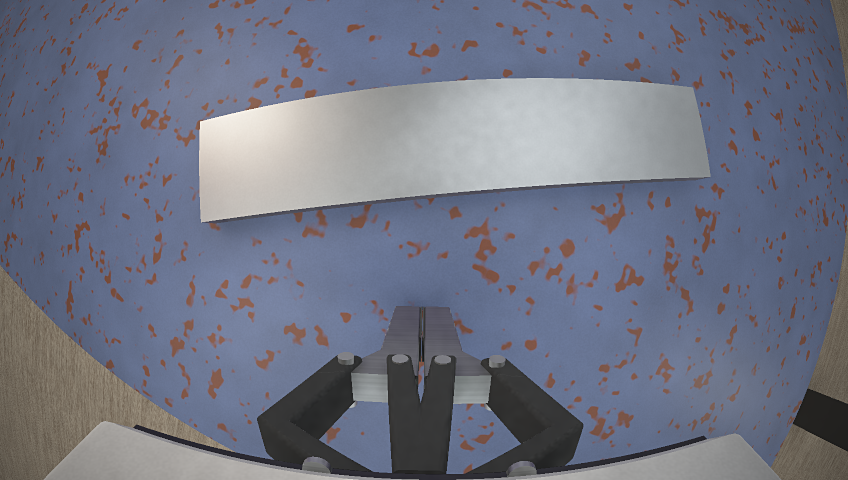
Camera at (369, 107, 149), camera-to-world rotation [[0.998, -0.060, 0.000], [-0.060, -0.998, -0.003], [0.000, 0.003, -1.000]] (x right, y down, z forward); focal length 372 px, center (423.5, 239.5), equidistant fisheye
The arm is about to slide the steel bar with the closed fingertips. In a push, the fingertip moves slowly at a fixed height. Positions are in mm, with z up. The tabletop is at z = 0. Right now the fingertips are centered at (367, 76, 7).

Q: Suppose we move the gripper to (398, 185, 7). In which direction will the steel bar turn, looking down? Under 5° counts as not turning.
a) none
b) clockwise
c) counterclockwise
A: b
